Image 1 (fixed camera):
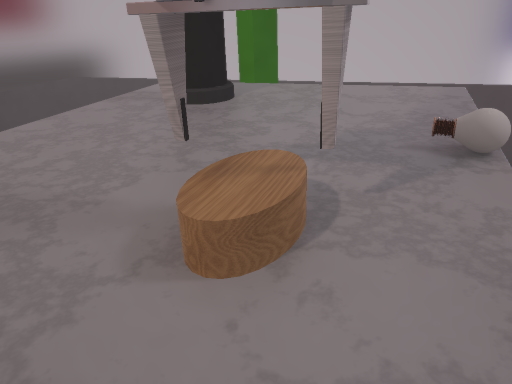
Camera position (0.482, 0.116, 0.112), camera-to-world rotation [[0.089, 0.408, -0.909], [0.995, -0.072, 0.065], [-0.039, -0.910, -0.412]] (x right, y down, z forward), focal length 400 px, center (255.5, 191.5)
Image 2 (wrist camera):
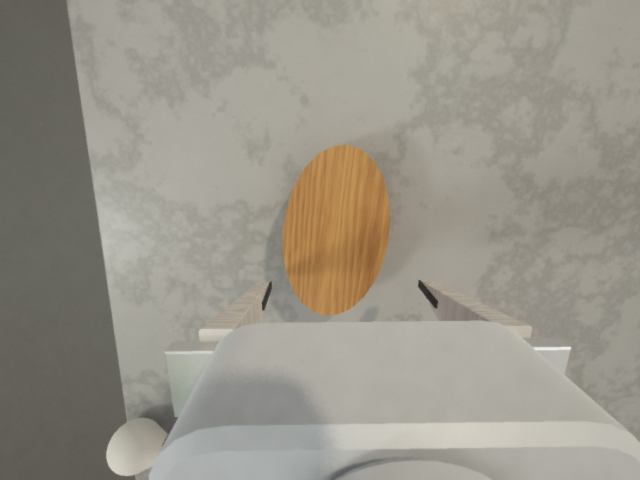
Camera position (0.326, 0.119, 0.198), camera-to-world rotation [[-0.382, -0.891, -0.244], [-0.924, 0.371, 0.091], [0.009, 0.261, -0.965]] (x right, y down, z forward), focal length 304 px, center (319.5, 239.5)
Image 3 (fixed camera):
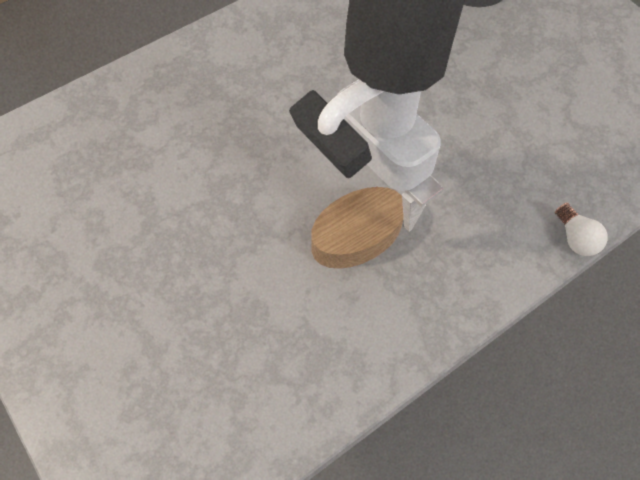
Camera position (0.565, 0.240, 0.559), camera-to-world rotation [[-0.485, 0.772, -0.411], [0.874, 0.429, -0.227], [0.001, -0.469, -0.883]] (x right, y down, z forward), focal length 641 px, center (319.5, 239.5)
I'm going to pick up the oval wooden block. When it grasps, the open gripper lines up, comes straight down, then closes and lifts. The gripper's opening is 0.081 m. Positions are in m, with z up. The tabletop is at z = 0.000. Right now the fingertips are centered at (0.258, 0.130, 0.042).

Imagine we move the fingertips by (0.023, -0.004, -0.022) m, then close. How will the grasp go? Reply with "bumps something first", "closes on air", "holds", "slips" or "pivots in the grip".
holds

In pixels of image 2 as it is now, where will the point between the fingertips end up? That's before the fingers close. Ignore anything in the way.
(334, 234)
